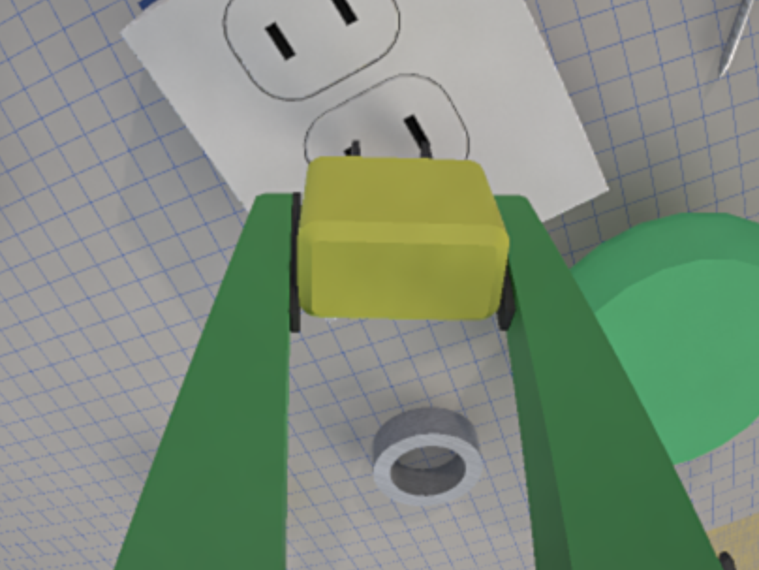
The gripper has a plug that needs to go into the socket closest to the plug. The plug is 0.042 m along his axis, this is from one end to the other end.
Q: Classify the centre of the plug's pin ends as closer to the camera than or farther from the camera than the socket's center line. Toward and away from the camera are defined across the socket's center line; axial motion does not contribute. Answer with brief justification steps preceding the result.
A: Tip at (389, 155), socket at (387, 147)
Gap along the axis ≈ 1.7 mm
Pushed straight in, it lands at (389, 152)
Its miss has a component of 4.7 px farther from the camera
Scale that way ≈ 4.9 px/mm
Offset = 4.7 / 4.9 = 1.0 mm
=> Farther
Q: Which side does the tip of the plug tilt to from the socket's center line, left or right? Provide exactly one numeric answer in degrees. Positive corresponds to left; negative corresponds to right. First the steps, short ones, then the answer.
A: Tip at (389, 155)
30 mm back along its center line: (398, 237)
If it were straight, that would be at (399, 237)
The difference has a component of 0.7 px left
At about 6.69 px/mm, that's 0.7 / 6.69 = 0.1 mm
Its tail end leans asin(0.1 / 30) = 0° that way
=> 0
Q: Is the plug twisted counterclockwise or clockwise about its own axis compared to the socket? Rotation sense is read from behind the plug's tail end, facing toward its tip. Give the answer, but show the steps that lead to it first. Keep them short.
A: Across its tip, its midline runs from (351, 154) to (427, 157)
Matched to the socket, that would run from (356, 172) to (423, 138)
So it's rolled about 31° clockwise
=> Clockwise
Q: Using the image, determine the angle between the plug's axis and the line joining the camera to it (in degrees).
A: 24
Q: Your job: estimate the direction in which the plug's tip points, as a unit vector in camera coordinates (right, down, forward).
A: [0.05, -0.51, 0.86]
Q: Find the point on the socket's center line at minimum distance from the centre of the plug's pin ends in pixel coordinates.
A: (387, 151)
